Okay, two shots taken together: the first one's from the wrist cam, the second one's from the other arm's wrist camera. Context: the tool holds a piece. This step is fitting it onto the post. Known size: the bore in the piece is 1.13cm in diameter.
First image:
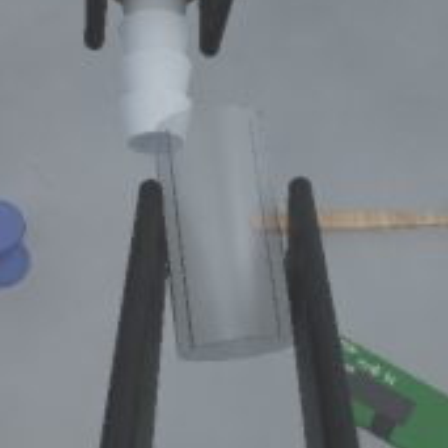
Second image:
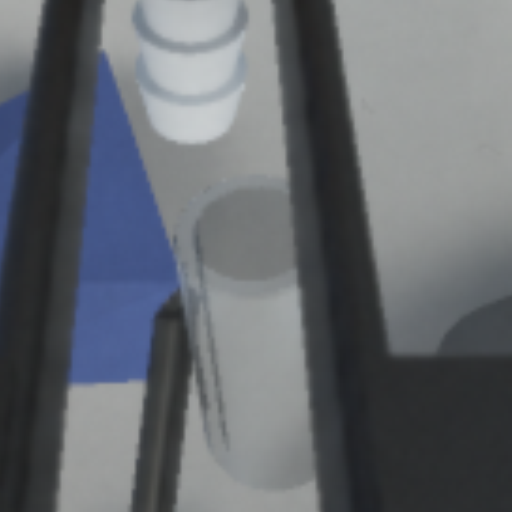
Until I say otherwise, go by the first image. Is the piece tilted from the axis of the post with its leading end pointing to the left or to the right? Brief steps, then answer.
Leading end at (208, 128)
20 mm back along its center line: (227, 273)
If it were straight, that would be at (212, 274)
The difference has a component of 14.5 px to the right
At about 7.86 px/mm, that's 14.5 / 7.86 = 1.8 mm
Its rear end leans asin(1.8 / 20) = 5° that way, so its leading end points to the left
=> Left
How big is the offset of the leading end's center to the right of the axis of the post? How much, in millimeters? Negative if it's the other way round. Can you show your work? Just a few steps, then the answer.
Leading end at (208, 128), post at (156, 143)
Gap along the axis ≈ 3.0 mm
Pushed straight on, it lands at (207, 107)
Its miss has a component of 52.3 px to the right
Scale that way ≈ 7.15 px/mm
Offset = 52.3 / 7.15 = 7.3 mm
=> 7.3
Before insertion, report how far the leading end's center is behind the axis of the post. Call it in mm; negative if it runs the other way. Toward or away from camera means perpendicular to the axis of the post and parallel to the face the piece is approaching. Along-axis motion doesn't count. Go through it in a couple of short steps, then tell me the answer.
The first image: leading end at (208, 128), post at (156, 143)
The second image: leading end at (253, 232), post at (191, 112)
Let g be the gap along the axis, d the offset away from the first image's camera, and s the offset to the right in the first image
s ≈ 7.3 mm
In the first image it looks -1.9 mm out along the axis: 0.92 g + 0.39 d - 0.01 s = -1.9
In the second image it looks 11.0 mm out along the axis: 0.72 g - 0.69 d + 0.1 s = 11.0
Solving: g = 3.0 mm, d = -11.8 mm
=> -11.8
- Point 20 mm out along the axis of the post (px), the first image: (158, 276)
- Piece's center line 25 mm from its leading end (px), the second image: (272, 397)
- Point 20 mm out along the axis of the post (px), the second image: (193, 247)
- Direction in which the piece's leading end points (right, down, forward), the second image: [-0.10, -0.81, -0.57]
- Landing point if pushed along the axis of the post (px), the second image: (254, 209)
